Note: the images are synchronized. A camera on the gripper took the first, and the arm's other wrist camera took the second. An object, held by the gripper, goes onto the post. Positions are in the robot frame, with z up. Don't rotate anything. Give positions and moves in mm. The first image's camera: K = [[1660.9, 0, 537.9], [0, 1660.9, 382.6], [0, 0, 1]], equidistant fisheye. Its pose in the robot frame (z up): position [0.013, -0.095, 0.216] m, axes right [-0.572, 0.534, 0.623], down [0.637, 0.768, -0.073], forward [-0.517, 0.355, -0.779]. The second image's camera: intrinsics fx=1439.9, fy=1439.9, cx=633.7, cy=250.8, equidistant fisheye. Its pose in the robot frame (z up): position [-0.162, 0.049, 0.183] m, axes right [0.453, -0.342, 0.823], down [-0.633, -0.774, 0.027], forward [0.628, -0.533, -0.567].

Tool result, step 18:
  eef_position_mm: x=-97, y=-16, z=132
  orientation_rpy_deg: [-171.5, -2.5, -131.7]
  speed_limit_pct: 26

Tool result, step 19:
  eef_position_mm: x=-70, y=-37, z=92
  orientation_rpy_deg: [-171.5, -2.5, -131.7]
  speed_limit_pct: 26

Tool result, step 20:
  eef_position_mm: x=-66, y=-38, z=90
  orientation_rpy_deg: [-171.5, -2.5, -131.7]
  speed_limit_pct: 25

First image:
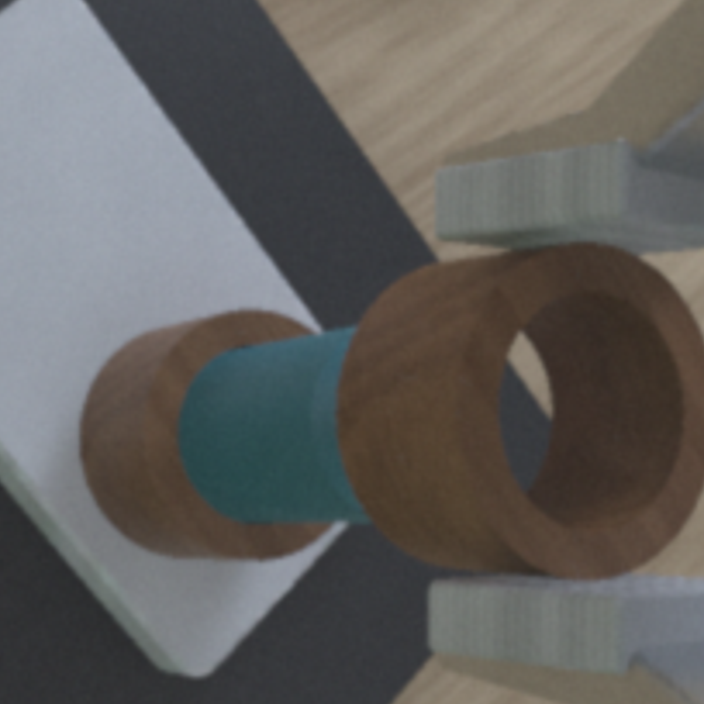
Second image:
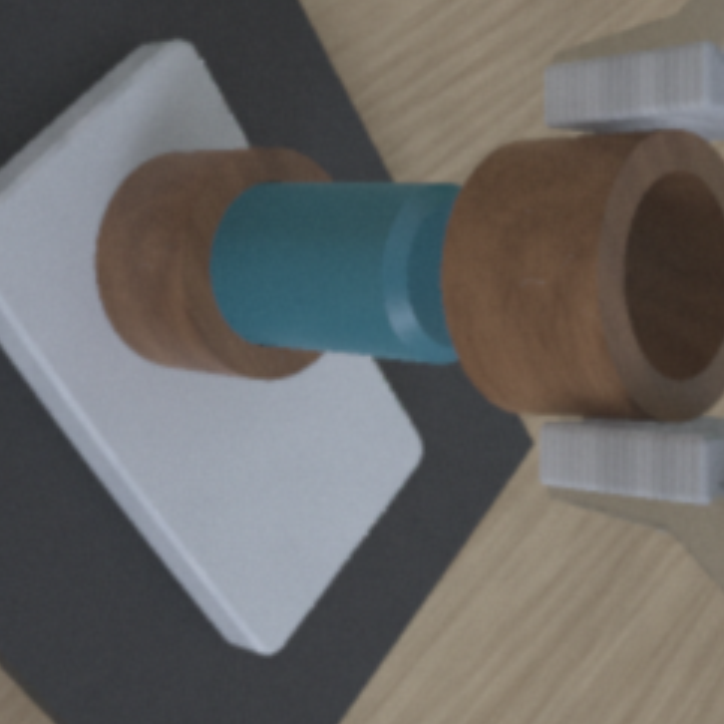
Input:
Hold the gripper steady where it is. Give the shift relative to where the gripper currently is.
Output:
x=0, y=0, z=0
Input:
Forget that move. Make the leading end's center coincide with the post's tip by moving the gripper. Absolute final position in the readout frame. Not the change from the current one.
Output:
x=-66, y=-38, z=79
